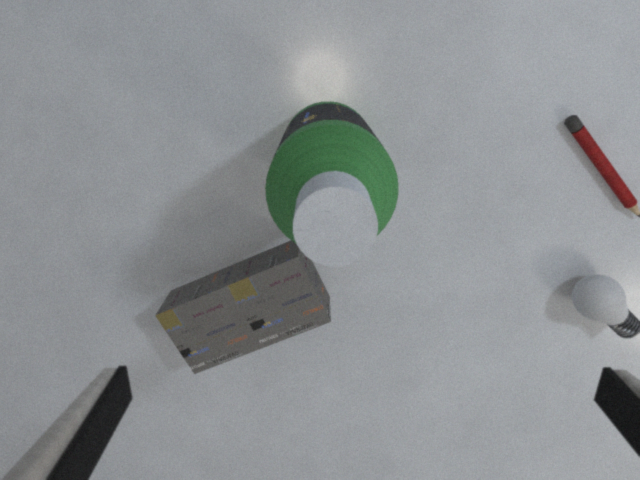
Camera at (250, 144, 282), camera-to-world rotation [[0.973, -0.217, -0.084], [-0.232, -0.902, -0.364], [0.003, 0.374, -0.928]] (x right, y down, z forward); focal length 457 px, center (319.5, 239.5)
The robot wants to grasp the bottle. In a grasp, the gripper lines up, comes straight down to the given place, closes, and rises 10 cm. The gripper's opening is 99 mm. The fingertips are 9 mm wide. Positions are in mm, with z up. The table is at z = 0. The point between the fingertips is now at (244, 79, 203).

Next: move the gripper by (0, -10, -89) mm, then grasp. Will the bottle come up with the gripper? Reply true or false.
false

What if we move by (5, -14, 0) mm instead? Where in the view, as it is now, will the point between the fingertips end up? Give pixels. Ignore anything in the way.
(399, 427)

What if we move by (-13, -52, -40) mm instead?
(346, 433)

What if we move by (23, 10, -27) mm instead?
(436, 263)

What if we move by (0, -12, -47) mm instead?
(358, 313)
